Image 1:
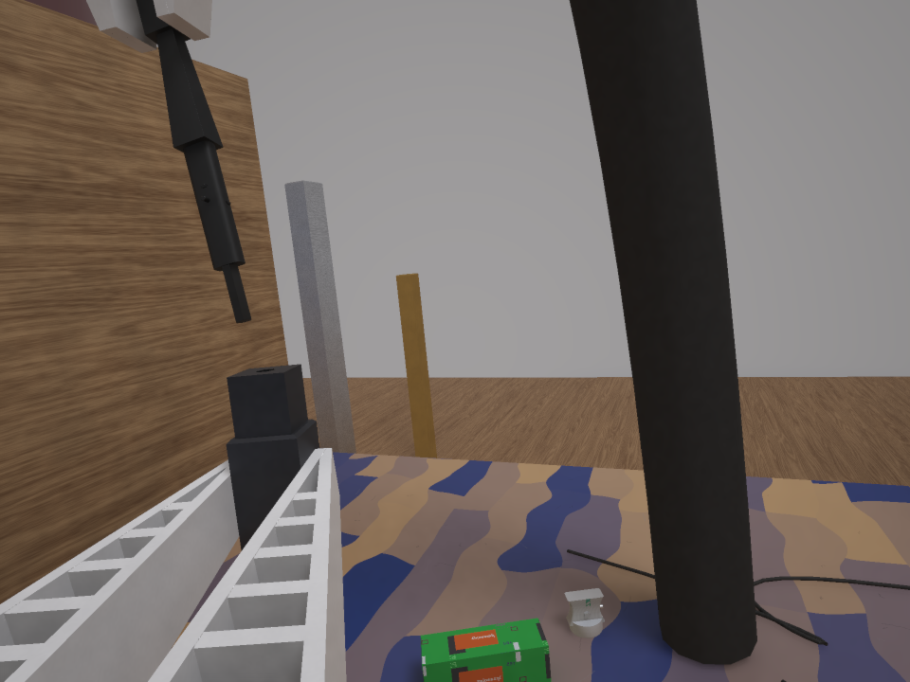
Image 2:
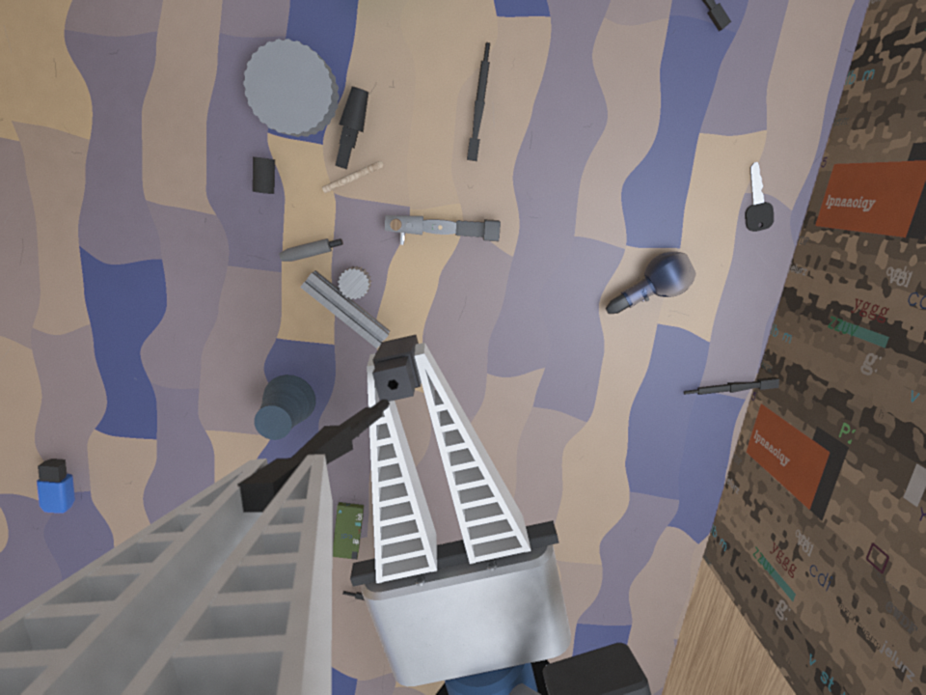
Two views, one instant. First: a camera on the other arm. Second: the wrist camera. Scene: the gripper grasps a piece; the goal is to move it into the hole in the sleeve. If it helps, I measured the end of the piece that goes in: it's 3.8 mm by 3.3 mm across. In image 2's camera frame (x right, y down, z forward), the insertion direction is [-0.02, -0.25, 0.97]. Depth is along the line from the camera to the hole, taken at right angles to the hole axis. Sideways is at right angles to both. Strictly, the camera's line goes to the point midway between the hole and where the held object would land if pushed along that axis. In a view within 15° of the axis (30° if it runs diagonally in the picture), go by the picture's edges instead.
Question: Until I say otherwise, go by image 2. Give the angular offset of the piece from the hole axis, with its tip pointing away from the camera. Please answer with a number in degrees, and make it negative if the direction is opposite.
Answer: 1
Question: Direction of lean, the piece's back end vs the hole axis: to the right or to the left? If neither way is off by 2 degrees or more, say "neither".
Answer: left
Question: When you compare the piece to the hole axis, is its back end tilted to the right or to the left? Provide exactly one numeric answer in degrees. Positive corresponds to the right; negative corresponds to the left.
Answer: -13
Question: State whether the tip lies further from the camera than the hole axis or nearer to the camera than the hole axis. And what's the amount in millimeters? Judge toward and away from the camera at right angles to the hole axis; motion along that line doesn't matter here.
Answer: 3.5 mm further
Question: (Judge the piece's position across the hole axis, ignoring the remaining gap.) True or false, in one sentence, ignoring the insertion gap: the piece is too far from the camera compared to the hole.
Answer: True, it is too far from the camera.
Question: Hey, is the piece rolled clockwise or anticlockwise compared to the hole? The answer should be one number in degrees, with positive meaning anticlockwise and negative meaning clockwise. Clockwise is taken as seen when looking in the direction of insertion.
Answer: -7
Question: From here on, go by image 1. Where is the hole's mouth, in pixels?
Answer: [265, 370]
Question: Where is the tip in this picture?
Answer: [243, 321]
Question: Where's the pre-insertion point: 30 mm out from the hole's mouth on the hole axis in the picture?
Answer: [247, 236]
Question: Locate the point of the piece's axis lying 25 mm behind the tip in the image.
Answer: [215, 212]
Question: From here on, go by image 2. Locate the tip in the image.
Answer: [385, 403]
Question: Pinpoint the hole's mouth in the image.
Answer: [392, 384]
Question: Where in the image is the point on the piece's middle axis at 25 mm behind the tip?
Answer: [358, 422]
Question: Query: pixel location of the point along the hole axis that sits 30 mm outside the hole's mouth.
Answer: [383, 413]
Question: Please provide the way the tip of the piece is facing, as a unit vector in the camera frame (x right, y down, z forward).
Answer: [0.18, -0.14, 0.97]
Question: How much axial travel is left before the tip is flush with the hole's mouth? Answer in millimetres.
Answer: 11.7 mm
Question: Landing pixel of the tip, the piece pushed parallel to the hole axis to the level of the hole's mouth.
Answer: [388, 392]
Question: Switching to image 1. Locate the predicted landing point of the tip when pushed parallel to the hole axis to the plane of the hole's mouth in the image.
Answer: [251, 373]
